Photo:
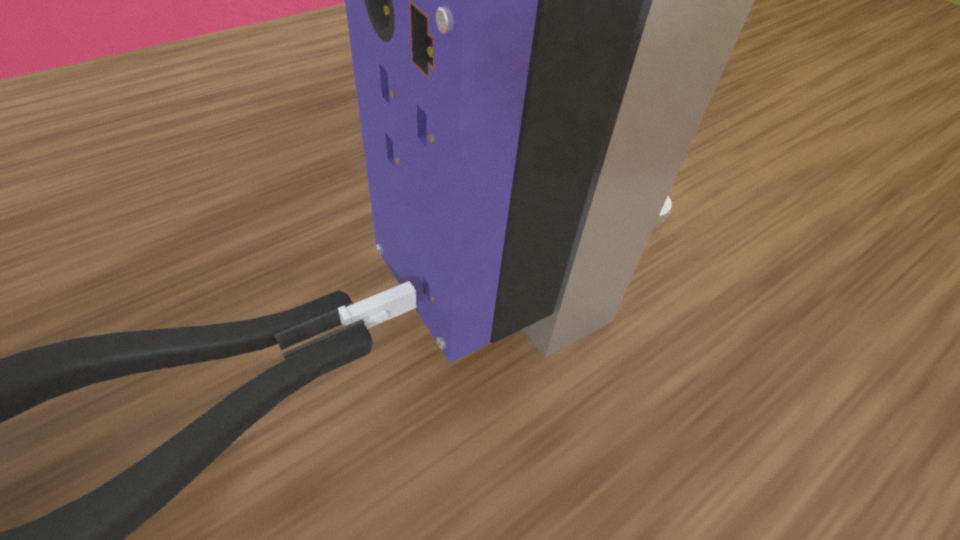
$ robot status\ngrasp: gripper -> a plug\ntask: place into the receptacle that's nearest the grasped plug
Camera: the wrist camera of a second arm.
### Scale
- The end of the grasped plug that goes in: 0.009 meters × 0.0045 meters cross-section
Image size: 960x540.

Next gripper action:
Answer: It's lined up and straight, so guide it straight in.
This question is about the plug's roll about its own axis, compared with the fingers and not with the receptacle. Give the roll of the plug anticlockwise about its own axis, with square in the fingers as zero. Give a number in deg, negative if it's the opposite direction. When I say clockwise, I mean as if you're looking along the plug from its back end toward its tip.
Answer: 0
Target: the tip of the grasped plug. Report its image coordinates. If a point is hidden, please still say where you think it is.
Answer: (413, 294)
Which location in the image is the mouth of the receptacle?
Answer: (425, 288)
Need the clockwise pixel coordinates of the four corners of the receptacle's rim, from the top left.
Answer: (422, 274), (429, 285), (429, 302), (422, 292)
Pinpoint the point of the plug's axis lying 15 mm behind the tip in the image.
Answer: (370, 312)
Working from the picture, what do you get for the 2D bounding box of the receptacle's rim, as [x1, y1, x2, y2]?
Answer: [422, 274, 429, 302]
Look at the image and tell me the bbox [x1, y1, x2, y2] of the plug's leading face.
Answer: [409, 280, 417, 307]
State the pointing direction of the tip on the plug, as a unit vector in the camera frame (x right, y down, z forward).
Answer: [0.85, -0.36, 0.38]
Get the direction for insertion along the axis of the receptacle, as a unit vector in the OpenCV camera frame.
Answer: [0.85, -0.36, 0.38]
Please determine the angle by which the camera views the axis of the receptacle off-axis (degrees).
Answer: 74
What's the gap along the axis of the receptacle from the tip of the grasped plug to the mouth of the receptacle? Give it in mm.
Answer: 4.5 mm
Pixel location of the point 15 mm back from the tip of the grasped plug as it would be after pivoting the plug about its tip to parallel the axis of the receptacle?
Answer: (370, 312)
